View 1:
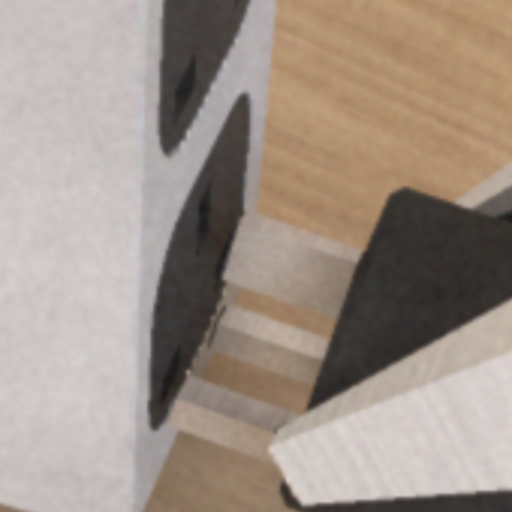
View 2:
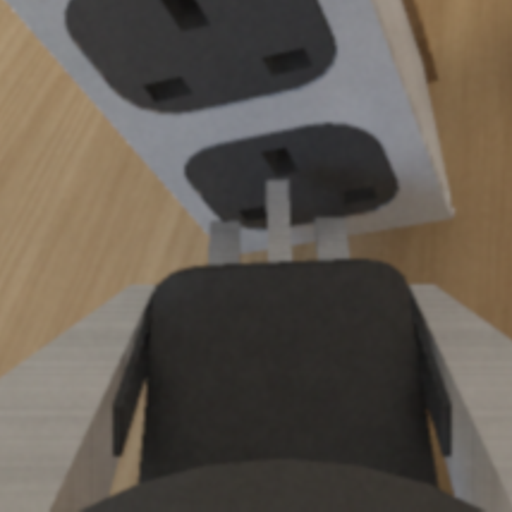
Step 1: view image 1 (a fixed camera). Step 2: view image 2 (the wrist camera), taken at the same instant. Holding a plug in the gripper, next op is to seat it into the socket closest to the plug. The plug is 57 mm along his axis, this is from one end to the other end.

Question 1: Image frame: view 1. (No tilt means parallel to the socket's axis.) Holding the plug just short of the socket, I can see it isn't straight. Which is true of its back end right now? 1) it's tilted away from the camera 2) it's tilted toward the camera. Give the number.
1
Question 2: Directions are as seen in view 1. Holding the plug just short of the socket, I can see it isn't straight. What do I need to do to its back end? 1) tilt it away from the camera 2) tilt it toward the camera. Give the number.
2
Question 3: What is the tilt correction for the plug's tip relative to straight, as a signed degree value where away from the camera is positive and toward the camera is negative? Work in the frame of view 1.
+5°
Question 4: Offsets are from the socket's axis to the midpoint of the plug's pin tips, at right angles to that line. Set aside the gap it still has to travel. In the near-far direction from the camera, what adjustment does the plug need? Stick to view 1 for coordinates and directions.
Move it farther from the camera.
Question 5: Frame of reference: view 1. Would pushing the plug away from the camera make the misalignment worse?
No
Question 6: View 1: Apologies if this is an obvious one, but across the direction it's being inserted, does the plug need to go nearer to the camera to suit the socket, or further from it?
further
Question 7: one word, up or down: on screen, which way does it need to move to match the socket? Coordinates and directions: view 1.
up
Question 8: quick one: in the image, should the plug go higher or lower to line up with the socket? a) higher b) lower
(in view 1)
a
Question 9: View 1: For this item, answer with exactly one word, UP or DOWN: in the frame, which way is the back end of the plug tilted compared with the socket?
DOWN
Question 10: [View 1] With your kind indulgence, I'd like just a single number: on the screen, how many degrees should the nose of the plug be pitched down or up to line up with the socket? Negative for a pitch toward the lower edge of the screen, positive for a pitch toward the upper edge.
-5°
